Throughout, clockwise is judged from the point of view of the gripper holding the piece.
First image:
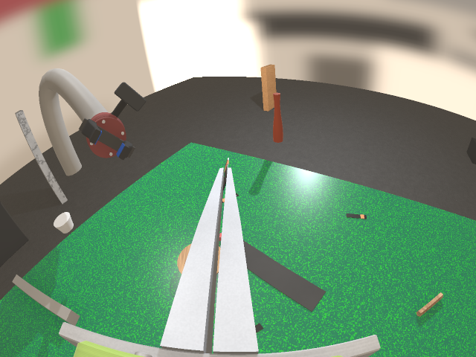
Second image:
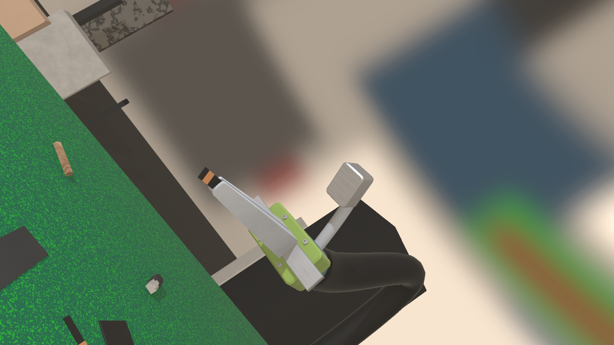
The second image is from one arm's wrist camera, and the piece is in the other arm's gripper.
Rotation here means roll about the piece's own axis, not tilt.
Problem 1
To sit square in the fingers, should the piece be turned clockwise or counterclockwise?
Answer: counterclockwise
